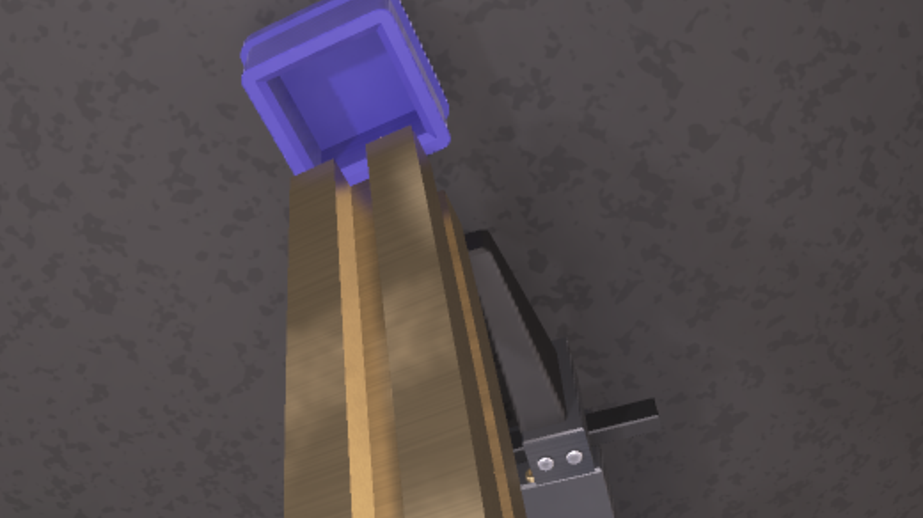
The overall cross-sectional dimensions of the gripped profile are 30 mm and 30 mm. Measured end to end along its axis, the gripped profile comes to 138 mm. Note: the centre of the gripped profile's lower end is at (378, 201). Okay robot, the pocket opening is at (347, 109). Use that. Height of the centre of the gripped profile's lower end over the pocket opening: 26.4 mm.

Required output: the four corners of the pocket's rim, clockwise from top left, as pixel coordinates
(265, 84), (376, 32), (427, 135), (320, 181)

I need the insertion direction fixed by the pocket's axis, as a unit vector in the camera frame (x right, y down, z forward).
[0.01, -0.63, 0.77]

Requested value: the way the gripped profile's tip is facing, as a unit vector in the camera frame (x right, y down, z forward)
[-0.02, -0.71, 0.71]

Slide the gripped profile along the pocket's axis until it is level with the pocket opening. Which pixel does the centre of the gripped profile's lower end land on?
(373, 154)

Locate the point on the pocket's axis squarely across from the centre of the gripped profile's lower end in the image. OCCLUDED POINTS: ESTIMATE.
(349, 151)

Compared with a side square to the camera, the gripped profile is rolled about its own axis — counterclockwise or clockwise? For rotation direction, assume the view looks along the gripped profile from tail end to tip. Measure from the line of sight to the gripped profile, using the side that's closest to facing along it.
Counterclockwise

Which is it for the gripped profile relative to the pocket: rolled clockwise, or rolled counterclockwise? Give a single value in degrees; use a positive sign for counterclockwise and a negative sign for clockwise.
+1

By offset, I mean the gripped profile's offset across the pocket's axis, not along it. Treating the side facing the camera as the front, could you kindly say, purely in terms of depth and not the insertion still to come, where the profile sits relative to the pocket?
Behind it

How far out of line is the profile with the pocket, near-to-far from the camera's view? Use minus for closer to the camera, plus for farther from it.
+13.1 mm

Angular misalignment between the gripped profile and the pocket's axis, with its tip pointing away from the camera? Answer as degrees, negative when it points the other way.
-6

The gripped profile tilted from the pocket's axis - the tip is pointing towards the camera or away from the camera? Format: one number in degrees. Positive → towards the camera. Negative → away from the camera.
+6

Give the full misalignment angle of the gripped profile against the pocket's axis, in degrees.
6°
